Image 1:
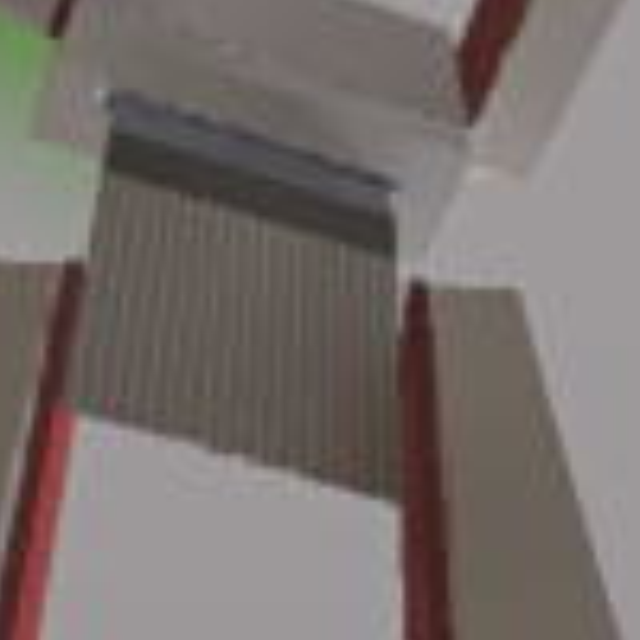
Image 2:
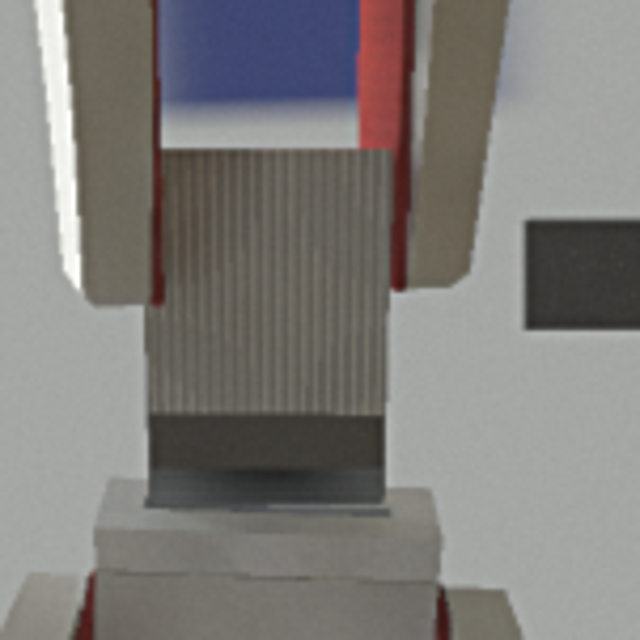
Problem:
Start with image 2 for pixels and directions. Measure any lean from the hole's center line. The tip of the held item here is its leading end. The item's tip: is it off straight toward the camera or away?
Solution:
Toward, by 6.3°.

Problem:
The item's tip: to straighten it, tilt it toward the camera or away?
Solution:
Away, by 6.3°.

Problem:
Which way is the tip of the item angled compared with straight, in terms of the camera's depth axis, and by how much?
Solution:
Toward the camera, 6.3°

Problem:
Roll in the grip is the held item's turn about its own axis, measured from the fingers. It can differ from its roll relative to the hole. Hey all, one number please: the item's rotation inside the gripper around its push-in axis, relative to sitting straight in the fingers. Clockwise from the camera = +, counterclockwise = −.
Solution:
16.9°

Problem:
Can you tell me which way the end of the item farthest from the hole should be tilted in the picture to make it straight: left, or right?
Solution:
Right

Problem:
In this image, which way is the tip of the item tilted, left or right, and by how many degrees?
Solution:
Right, 2.1 degrees
